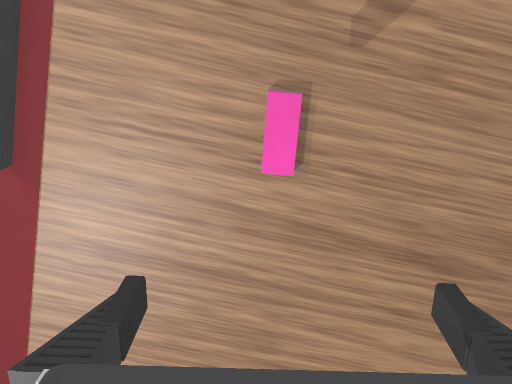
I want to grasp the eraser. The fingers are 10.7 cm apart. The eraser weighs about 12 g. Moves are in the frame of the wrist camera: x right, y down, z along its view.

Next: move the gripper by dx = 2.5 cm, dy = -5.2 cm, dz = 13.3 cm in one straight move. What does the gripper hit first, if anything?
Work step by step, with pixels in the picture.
Path of the gripper's tip: (289, 295) to (312, 172)
Height above the table: 16.1 cm to 1.8 cm
Nothing is in the way.
Answer: Nothing

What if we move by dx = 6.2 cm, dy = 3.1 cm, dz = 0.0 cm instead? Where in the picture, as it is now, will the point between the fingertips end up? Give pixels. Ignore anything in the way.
(453, 379)

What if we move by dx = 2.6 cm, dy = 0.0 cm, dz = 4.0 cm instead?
(338, 276)

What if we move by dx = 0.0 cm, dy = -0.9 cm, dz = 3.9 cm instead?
(283, 258)

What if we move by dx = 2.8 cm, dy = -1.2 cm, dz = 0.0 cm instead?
(363, 263)

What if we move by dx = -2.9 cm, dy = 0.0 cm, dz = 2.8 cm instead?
(216, 281)

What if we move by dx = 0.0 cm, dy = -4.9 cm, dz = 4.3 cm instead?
(282, 169)

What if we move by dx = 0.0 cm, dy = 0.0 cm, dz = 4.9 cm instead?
(281, 273)
